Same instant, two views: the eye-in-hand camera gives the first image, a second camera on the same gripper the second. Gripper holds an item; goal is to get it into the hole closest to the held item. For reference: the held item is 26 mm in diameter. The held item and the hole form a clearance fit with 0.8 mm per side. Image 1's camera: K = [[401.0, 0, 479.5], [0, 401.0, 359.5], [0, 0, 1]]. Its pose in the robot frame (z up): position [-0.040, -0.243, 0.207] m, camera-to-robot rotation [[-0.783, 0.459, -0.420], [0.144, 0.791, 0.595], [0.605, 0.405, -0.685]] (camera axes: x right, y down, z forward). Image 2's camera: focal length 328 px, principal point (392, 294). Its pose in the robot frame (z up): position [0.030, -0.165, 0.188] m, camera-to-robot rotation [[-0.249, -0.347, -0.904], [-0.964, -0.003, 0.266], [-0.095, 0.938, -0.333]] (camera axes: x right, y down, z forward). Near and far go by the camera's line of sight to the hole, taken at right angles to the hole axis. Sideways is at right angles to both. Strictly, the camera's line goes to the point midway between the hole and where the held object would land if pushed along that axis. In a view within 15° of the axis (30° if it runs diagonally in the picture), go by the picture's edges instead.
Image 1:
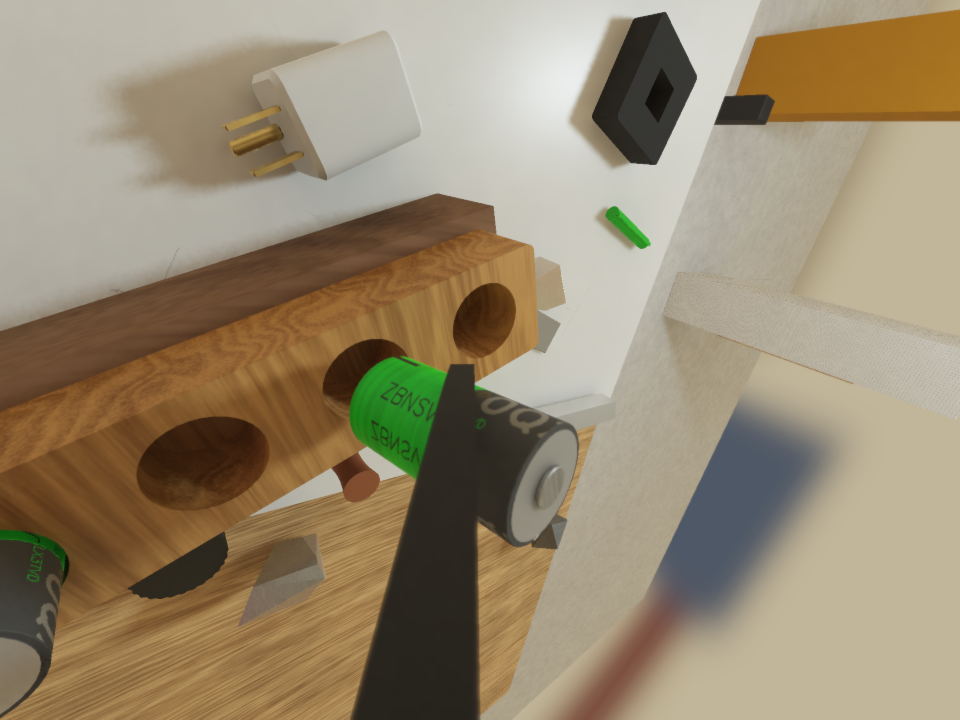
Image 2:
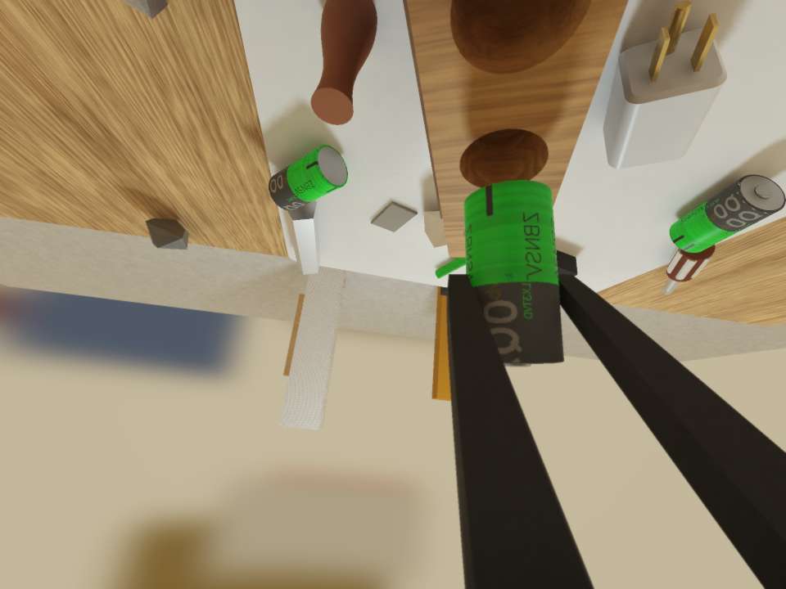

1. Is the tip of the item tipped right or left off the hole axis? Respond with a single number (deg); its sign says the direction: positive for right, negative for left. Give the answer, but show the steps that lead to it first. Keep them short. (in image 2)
Tip at (506, 199)
50 mm back along its center line: (514, 361)
If it were straight, that would be at (509, 358)
The difference has a component of 4.9 px right
At about 3.83 px/mm, that's 4.9 / 3.83 = 1.3 mm
Its tail end leans asin(1.3 / 50) = 1° that way, so its tip points left
=> -1
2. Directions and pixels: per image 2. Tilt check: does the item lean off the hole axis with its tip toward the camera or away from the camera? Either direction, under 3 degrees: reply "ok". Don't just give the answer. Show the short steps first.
If it were straight, the item would be seen about 54° from end-on
It's seen about 67° from end-on
Its tail end leans 67 - 54 = 13° away from the camera, so its tip points toward the camera
=> toward
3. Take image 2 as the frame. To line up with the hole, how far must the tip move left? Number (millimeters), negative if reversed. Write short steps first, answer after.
Tip at (506, 199), hole at (502, 162)
Gap along the axis ≈ 14.2 mm
Pushed straight in, it lands at (505, 162)
Its miss has a component of 3.0 px right
Scale that way ≈ 3.24 px/mm
Offset = 3.0 / 3.24 = 0.9 mm
=> 0.9
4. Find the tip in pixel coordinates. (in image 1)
(390, 401)
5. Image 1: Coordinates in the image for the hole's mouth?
(369, 381)
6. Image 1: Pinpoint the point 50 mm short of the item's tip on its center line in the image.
(547, 485)
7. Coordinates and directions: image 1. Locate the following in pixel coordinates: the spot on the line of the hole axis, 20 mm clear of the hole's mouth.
(401, 415)
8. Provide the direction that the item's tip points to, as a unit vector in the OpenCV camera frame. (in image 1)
[-0.75, -0.27, 0.60]
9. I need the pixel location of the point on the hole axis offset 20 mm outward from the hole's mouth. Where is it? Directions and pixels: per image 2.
(503, 214)
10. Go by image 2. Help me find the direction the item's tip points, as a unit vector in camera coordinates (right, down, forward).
[0.00, -0.99, 0.14]
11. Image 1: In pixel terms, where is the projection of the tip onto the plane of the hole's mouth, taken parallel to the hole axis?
(369, 379)
